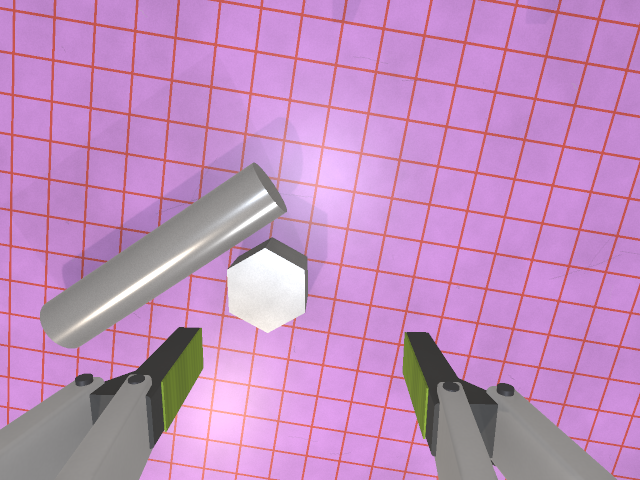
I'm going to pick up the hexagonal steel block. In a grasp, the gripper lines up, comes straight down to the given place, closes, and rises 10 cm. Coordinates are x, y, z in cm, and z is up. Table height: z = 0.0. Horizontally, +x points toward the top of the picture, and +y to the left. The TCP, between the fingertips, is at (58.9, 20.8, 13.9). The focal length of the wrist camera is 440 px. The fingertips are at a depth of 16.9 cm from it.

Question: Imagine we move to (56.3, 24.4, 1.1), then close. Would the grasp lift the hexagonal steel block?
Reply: Yes

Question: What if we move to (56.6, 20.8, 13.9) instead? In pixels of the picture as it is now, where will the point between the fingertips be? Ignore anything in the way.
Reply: (303, 405)

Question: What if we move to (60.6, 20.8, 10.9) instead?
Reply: (306, 285)

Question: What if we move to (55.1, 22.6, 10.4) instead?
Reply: (270, 390)

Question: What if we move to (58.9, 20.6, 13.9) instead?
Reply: (306, 350)

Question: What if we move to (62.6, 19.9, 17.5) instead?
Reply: (324, 289)

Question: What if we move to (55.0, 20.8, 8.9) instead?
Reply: (309, 376)

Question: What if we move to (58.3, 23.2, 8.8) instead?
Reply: (261, 315)

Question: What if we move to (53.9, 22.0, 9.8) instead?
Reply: (283, 404)
